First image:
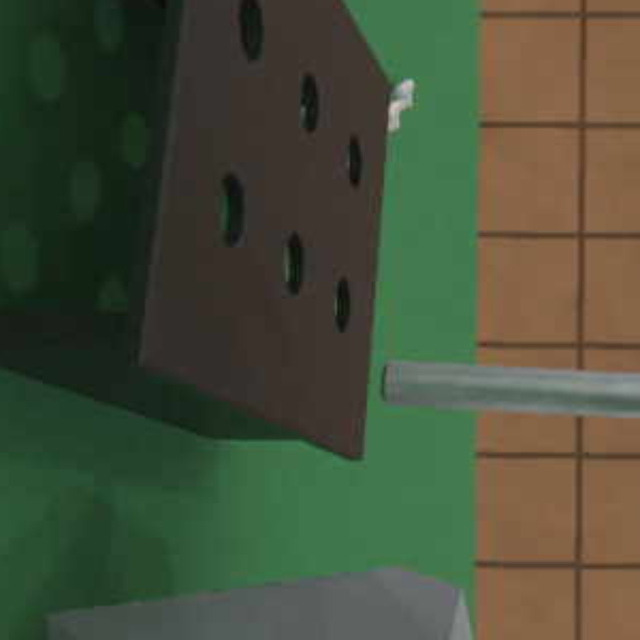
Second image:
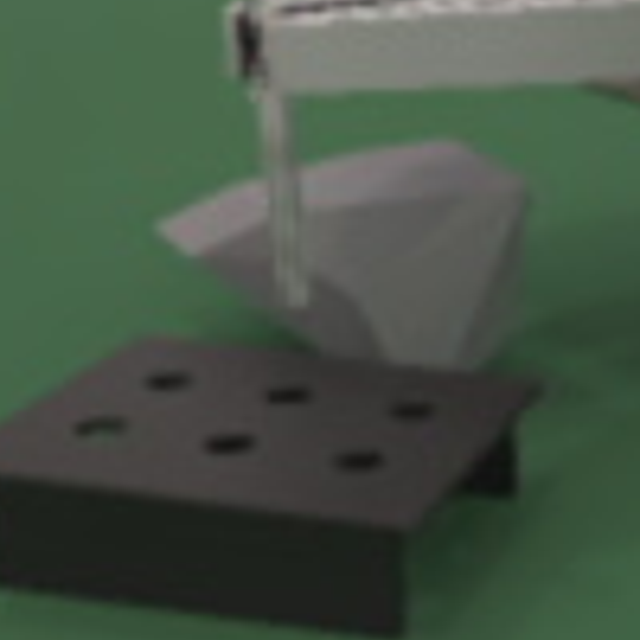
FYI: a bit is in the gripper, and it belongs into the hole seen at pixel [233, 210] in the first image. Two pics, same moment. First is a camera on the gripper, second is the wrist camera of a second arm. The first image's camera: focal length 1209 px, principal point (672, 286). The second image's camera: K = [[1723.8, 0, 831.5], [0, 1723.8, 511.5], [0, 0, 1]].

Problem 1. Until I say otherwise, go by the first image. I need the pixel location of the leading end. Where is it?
(384, 382)
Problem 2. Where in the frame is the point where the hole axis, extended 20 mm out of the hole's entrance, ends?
(458, 212)
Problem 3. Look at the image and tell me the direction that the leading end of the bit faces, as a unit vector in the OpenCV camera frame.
[-1.00, -0.06, -0.04]
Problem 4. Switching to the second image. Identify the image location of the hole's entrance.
(411, 409)
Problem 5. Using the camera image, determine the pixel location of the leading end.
(297, 304)
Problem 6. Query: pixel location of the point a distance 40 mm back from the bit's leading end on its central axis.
(261, 17)
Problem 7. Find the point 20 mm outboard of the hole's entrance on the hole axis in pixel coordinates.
(404, 270)
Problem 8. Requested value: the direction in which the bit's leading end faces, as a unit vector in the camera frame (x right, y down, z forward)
[0.00, 0.92, 0.39]
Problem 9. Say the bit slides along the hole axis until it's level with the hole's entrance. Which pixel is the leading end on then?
(301, 364)
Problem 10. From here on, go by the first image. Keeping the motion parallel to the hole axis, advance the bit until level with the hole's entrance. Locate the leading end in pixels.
(296, 381)
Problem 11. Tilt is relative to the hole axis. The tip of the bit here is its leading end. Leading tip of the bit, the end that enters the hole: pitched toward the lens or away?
Toward the lens
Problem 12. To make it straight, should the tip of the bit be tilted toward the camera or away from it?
The tip should be tilted 3.2° away from the camera.
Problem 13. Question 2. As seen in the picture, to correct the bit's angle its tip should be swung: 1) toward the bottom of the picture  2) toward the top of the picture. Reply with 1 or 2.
1
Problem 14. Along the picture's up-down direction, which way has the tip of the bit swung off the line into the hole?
Upward
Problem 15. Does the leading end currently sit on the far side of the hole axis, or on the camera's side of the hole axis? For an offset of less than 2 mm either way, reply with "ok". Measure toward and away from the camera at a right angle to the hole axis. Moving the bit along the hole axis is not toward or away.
far side
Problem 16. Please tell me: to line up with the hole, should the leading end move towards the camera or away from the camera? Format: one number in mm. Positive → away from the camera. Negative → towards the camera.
-18
